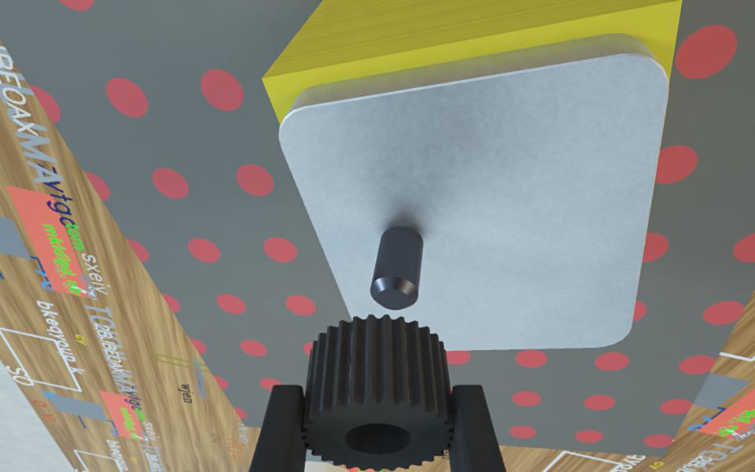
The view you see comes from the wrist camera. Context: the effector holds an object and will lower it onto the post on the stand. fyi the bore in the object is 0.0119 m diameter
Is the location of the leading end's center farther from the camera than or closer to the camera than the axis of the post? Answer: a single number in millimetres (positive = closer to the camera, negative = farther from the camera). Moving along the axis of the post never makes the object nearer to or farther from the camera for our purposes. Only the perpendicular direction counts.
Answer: 2.6
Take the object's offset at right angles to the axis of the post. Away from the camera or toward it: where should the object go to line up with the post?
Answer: Away from it
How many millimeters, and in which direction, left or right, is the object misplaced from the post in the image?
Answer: 1.3 mm, left
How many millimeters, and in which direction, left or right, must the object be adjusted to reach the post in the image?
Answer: 1.3 mm, right
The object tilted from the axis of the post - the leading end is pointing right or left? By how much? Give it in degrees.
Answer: left, 8°
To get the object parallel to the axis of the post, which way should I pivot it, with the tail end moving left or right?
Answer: left
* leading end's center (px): [378, 356]
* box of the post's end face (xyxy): [377, 288, 409, 310]
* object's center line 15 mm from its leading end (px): [378, 427]
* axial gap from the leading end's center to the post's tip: 17.9 mm
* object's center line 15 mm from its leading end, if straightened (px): [366, 426]
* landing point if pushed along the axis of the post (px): [388, 291]
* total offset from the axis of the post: 2.8 mm
